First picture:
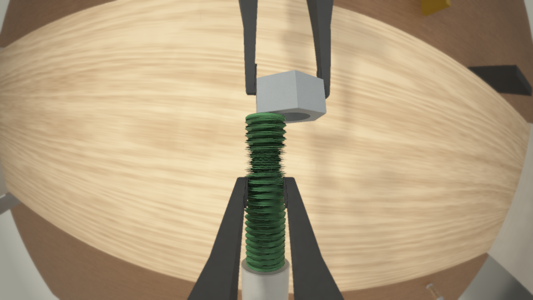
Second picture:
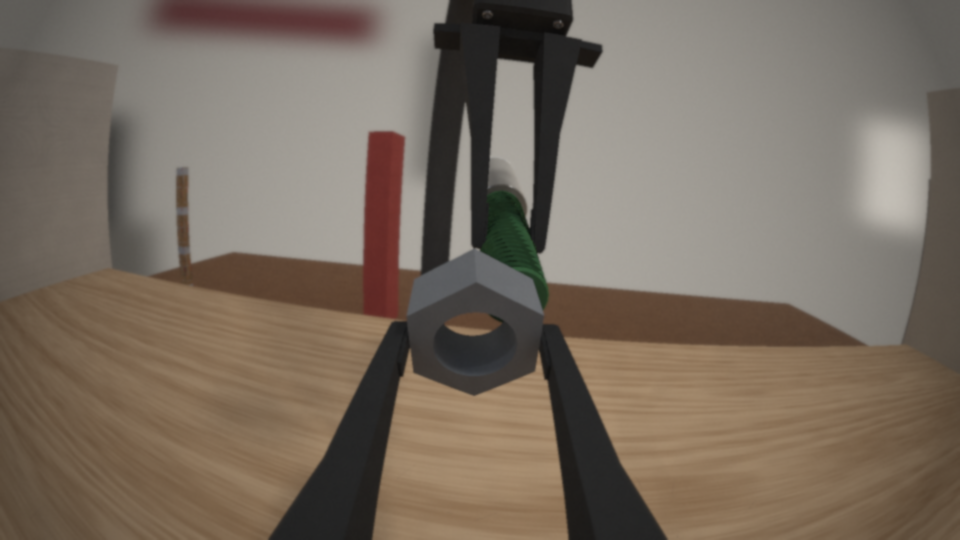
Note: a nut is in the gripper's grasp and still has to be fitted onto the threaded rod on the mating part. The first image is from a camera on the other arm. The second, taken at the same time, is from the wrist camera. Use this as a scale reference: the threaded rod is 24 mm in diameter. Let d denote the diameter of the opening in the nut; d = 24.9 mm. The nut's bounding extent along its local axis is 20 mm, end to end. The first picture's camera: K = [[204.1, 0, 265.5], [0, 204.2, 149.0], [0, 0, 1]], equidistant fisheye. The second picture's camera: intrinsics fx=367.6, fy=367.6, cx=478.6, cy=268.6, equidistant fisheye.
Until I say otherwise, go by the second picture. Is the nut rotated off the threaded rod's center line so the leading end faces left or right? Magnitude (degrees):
left, 2 degrees

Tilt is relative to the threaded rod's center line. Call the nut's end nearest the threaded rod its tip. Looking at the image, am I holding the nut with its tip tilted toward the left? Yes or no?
Yes

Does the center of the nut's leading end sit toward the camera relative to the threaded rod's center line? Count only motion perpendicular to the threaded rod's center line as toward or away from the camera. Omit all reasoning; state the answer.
no

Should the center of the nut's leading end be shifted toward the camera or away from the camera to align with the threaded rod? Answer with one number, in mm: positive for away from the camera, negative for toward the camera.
-1.6

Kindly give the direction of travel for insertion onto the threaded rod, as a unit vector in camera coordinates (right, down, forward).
[-0.01, -0.49, 0.87]

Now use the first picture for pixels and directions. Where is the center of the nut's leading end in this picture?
(289, 117)

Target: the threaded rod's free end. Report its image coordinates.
(265, 117)

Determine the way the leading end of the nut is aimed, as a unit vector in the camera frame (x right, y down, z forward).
[0.03, 1.00, -0.05]

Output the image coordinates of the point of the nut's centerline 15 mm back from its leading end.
(288, 93)

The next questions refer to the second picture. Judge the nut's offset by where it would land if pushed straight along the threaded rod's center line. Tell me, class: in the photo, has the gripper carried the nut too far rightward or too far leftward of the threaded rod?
It has carried it too far leftward.

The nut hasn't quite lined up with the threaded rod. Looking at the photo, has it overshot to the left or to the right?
It has overshot to the left.

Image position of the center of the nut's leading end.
(473, 307)

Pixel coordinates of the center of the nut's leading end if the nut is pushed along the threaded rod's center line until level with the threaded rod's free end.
(473, 305)

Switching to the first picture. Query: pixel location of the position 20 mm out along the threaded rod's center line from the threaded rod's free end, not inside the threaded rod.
(265, 84)

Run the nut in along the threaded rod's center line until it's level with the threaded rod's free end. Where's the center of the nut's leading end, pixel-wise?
(289, 118)

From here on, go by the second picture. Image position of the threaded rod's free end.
(515, 298)

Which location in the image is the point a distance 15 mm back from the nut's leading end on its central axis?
(474, 335)

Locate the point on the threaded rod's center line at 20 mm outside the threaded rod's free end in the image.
(521, 336)

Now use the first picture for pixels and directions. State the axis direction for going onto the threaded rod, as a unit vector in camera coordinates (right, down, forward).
[0.00, 1.00, -0.06]

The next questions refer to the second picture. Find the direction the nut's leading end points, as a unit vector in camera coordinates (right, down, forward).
[-0.04, -0.49, 0.87]
